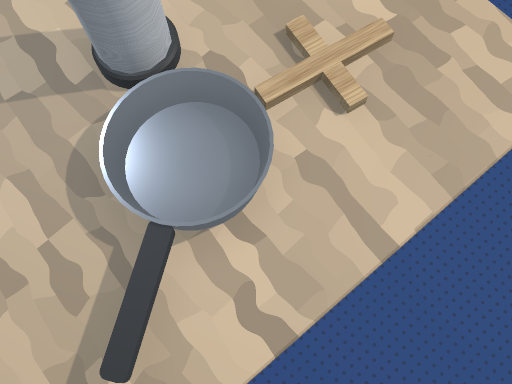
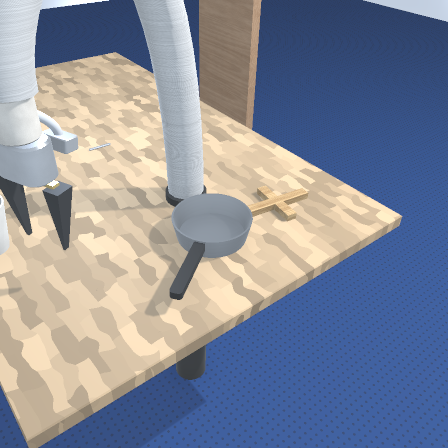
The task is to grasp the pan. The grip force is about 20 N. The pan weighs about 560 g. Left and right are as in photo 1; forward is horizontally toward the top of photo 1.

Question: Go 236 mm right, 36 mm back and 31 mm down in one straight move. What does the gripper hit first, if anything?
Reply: Nothing
